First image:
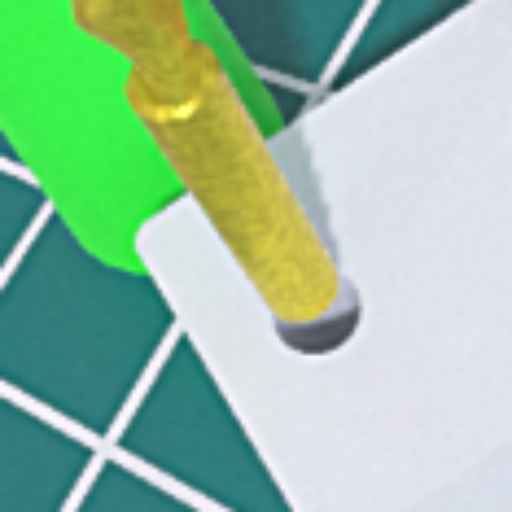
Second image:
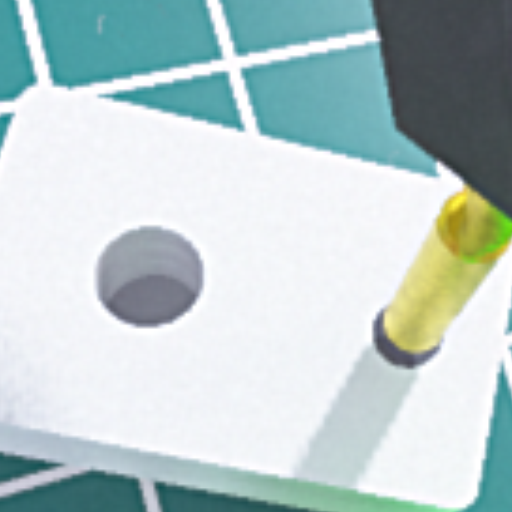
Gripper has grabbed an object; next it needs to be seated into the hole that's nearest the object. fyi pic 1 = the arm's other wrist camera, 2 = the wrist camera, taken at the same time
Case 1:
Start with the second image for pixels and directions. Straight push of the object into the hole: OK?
Yes. It's lined up and straight, so guide it straight in.
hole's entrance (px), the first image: (316, 311)
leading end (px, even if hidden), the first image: (302, 288)
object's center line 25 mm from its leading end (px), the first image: (247, 199)
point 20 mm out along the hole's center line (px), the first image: (275, 244)
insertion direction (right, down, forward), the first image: [0.37, 0.61, 0.70]
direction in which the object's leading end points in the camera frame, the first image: [0.38, 0.61, 0.70]
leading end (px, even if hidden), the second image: (414, 322)
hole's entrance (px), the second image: (408, 332)
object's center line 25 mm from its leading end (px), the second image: (440, 282)
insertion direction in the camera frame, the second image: [-0.28, 0.35, 0.90]
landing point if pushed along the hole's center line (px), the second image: (408, 332)
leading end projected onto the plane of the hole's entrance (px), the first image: (316, 311)
